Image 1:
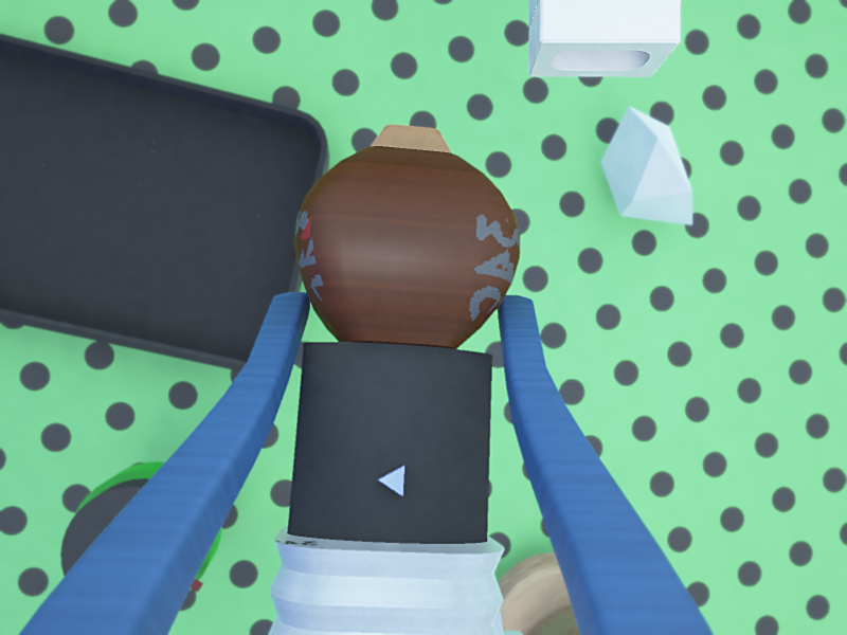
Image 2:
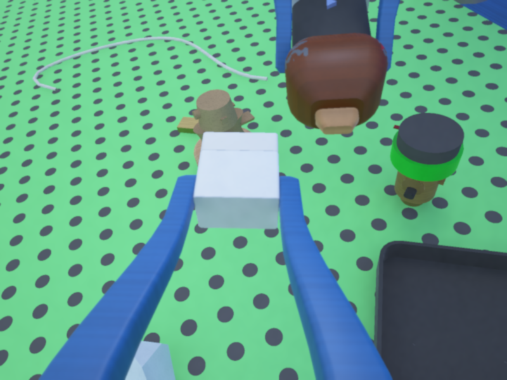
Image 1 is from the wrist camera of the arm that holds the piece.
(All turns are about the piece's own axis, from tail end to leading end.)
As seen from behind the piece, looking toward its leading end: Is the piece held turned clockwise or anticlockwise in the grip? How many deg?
7 degrees clockwise

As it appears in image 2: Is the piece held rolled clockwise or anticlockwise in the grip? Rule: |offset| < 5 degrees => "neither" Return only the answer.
anticlockwise
